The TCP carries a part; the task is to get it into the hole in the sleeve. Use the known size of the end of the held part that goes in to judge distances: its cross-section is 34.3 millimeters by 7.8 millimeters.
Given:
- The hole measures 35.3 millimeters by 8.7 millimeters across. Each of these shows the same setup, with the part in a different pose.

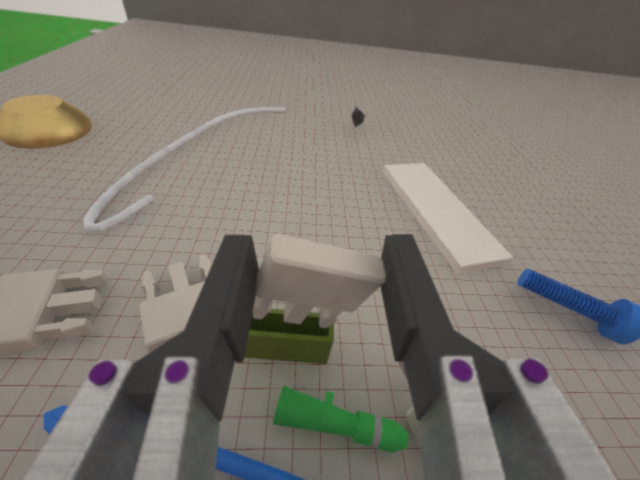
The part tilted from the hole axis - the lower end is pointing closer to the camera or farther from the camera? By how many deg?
Farther, 4.8°
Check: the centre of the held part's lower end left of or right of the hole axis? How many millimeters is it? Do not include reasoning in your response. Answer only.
Right, 1.8 mm
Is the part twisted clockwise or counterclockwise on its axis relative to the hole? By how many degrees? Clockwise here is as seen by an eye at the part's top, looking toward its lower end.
Counterclockwise, 5.1°
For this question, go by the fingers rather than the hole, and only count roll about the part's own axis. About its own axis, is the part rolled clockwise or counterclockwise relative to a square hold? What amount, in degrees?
Counterclockwise, 1.5°
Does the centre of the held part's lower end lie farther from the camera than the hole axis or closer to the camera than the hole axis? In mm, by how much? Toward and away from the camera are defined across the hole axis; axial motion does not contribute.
Farther, 1.7 mm
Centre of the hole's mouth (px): [287, 323]
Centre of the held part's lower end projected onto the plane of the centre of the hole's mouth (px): [291, 320]

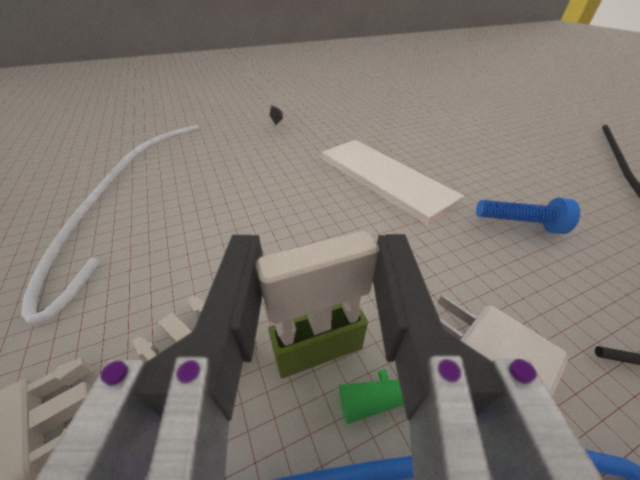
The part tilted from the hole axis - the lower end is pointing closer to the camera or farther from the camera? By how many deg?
Closer, 0.3°
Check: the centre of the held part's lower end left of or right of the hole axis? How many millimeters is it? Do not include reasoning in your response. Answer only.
Right, 0.2 mm
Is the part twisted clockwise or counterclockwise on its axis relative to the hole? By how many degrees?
0.0°
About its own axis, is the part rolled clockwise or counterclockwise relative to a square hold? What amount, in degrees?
Counterclockwise, 20.4°
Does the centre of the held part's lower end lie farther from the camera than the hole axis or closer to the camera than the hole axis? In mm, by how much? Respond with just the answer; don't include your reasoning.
Farther, 0.1 mm
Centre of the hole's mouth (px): [318, 324]
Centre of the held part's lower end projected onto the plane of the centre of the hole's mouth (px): [319, 324]

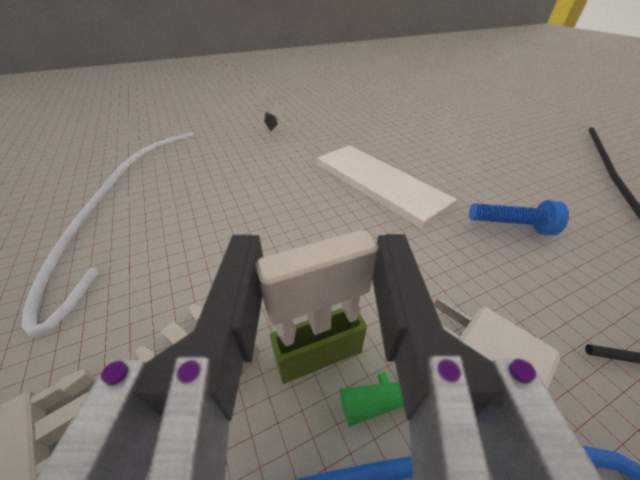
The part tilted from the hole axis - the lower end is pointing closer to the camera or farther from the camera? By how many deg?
Farther, 0.1°
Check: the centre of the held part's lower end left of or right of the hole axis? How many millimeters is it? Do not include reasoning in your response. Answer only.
0.0 mm
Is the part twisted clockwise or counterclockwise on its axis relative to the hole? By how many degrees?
0.0°
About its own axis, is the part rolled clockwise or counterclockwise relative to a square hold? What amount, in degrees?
Counterclockwise, 21.9°
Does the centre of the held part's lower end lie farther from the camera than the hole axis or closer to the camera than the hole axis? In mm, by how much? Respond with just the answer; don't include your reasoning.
Farther, 0.1 mm
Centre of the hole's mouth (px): [319, 330]
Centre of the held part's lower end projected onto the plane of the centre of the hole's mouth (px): [319, 330]

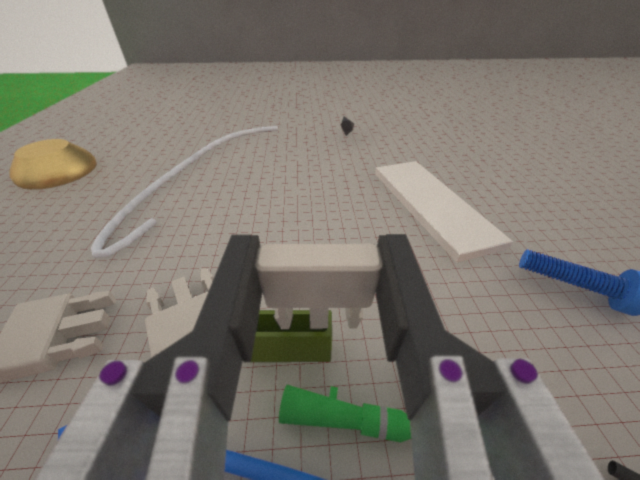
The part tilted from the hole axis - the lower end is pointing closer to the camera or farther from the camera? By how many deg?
Farther, 5.6°
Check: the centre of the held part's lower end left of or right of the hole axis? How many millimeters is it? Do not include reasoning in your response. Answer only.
Right, 14.0 mm
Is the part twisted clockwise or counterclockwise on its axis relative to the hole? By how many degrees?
0.0°
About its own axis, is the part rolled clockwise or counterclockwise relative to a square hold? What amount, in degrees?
0.0°
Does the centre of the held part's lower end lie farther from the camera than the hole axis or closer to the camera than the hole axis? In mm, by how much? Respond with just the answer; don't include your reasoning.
Closer, 2.5 mm
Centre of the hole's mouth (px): [285, 322]
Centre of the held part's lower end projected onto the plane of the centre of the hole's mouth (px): [319, 324]

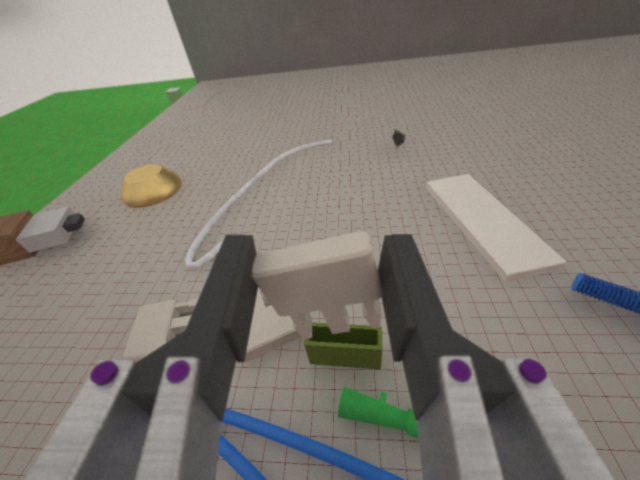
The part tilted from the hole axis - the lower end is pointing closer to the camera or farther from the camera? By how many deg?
Closer, 1.5°
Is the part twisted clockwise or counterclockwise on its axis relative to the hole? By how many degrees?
Counterclockwise, 7.3°
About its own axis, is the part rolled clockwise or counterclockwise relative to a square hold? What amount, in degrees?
Clockwise, 0.2°
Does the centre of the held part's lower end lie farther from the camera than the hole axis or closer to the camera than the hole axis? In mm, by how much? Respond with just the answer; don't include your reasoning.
Closer, 13.6 mm
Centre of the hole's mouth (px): [343, 335]
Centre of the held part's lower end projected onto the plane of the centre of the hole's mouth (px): [344, 361]

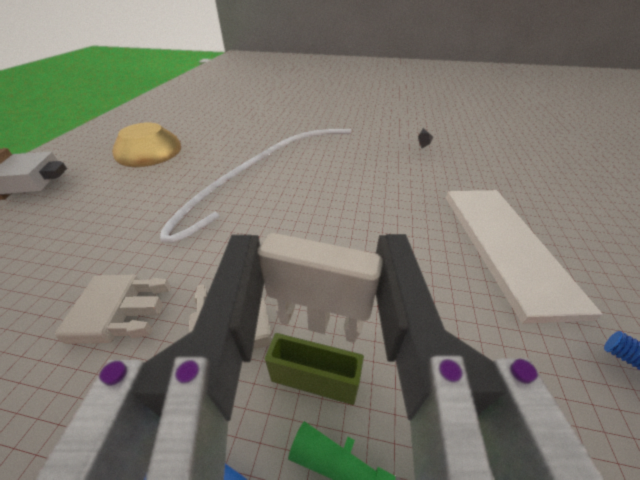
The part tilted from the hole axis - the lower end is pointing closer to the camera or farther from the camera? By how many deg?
0.0°
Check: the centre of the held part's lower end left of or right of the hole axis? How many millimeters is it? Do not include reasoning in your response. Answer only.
Right, 2.1 mm
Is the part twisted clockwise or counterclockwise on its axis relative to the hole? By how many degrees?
Clockwise, 1.4°
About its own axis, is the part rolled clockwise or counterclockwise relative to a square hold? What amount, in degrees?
Clockwise, 16.5°
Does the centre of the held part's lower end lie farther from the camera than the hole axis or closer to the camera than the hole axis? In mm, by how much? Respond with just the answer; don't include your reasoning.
Farther, 8.4 mm
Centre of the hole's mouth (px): [314, 357]
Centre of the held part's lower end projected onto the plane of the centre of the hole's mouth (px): [319, 338]

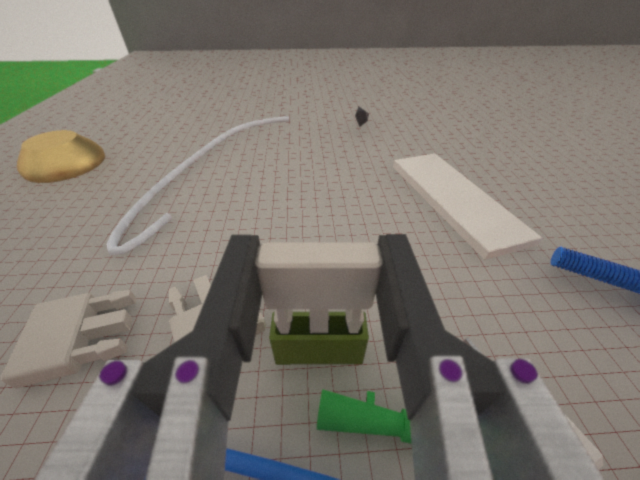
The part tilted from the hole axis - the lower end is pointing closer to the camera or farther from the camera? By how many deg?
0.0°
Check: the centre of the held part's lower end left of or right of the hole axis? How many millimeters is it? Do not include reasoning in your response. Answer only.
0.0 mm
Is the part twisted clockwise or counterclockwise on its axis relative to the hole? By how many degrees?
0.0°
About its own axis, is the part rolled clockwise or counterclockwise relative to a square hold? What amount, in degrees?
0.0°
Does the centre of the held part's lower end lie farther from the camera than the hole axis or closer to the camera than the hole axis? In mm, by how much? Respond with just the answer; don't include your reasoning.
0.0 mm
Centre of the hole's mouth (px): [319, 325]
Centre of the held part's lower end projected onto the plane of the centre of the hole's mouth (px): [319, 325]

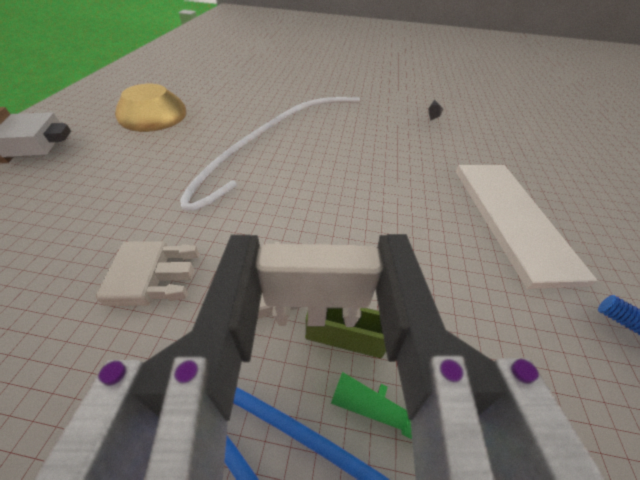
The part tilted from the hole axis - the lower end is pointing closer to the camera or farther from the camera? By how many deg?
Farther, 0.2°
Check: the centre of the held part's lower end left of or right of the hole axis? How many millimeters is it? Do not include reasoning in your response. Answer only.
Left, 14.6 mm
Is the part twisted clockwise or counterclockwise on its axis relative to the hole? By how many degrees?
Counterclockwise, 13.7°
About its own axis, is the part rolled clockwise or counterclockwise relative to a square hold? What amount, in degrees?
Clockwise, 0.1°
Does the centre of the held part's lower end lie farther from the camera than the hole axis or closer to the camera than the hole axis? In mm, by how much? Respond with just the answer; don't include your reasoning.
Closer, 8.1 mm
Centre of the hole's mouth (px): [350, 316]
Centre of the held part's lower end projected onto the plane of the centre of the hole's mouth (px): [315, 327]
